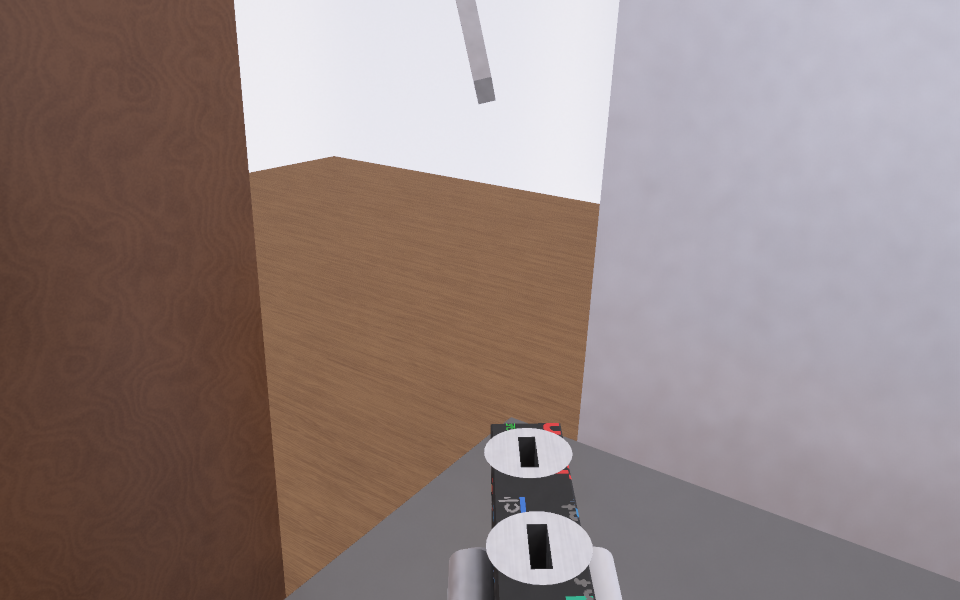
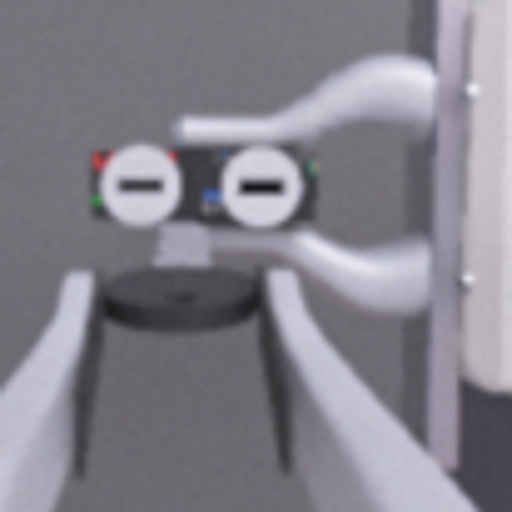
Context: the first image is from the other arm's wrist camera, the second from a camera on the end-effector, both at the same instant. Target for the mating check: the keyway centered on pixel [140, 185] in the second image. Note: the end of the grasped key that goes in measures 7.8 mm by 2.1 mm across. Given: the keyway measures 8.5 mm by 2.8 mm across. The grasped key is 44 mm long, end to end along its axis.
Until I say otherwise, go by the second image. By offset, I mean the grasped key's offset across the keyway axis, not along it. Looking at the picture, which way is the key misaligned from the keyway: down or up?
Down

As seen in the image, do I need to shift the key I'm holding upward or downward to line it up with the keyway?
upward

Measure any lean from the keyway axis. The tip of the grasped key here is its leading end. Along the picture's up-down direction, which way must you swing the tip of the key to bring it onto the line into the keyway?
Downward

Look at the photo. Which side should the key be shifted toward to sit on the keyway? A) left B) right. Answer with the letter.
A
